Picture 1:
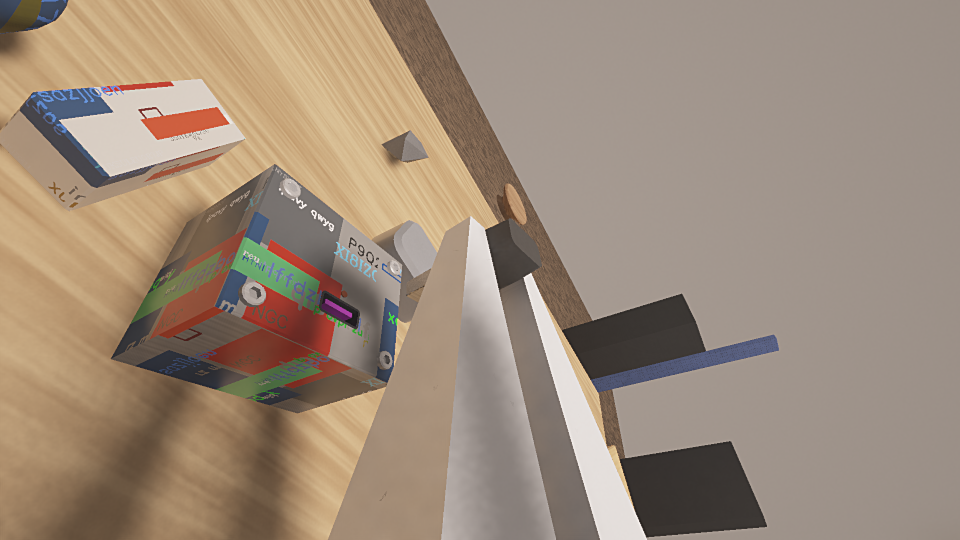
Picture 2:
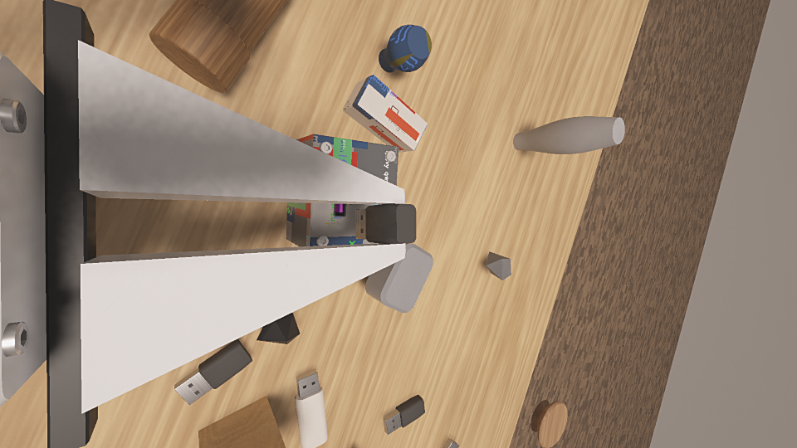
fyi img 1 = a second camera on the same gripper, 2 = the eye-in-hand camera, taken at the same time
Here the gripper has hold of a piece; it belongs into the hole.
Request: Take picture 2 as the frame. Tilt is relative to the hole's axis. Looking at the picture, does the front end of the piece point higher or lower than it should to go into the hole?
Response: lower
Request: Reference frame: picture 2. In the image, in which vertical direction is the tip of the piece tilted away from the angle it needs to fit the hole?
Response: Down
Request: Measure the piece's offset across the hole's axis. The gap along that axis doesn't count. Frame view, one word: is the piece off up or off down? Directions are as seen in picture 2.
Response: down
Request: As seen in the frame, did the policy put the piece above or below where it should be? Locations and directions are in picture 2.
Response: Below
